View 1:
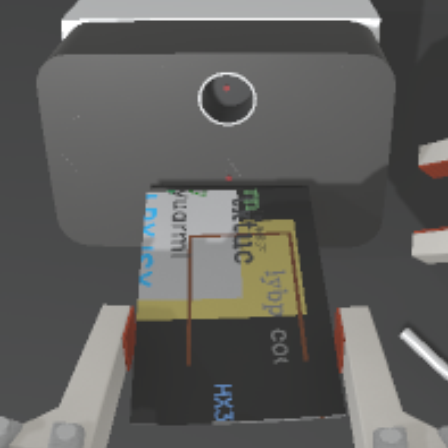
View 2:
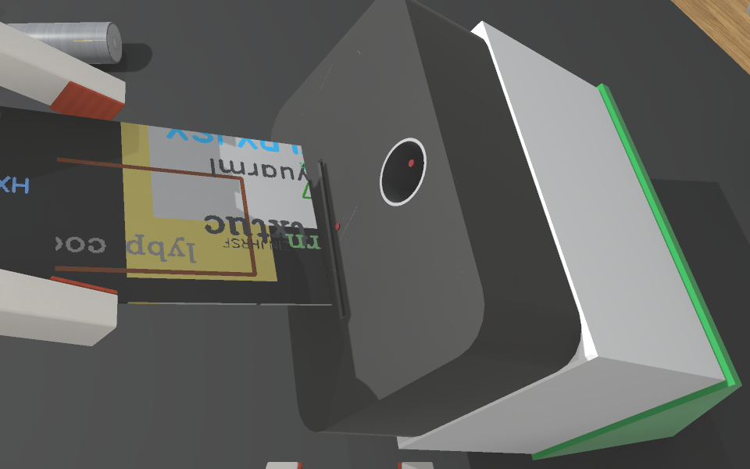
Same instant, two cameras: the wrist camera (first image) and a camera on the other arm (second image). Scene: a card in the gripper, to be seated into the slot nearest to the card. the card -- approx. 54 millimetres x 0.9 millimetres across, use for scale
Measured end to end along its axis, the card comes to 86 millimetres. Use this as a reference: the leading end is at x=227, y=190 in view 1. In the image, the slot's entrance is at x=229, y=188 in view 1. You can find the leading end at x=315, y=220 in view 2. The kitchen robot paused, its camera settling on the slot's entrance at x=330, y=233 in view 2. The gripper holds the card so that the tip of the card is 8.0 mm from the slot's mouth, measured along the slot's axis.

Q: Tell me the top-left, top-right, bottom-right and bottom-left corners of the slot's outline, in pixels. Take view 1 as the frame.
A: x=154, y=185, x=304, y=186, x=304, y=189, x=154, y=188
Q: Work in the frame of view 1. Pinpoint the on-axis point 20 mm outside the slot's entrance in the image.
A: x=226, y=220
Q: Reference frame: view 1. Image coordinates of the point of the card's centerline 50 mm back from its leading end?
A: x=232, y=310
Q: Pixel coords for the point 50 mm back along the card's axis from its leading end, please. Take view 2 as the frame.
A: x=135, y=207
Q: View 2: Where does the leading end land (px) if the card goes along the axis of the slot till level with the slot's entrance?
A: x=337, y=226
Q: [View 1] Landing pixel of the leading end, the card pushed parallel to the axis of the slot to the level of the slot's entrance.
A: x=228, y=178
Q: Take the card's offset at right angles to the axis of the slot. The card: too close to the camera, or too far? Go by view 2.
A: Too close
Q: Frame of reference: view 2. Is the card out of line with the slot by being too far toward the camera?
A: Yes
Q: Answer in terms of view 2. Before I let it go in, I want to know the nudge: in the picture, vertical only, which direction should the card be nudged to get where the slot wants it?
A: Down
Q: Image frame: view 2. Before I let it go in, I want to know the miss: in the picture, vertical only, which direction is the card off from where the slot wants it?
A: Up
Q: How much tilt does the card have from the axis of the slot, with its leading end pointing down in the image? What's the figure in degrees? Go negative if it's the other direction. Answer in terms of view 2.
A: -10
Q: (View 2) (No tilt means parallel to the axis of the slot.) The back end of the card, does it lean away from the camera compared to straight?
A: Yes
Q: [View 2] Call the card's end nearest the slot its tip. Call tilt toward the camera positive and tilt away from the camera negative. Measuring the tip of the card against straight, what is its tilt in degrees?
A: +7°
